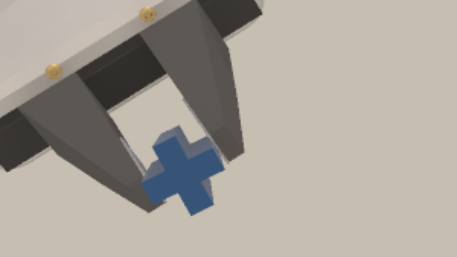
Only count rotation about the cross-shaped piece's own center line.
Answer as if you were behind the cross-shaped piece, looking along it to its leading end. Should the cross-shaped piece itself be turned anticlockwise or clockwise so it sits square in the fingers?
Clockwise
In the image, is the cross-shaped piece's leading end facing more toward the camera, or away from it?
Toward
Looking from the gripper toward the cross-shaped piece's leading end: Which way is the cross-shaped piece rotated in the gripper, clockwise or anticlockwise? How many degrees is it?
Anticlockwise, 6°
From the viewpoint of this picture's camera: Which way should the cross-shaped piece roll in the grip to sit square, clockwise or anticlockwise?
Anticlockwise
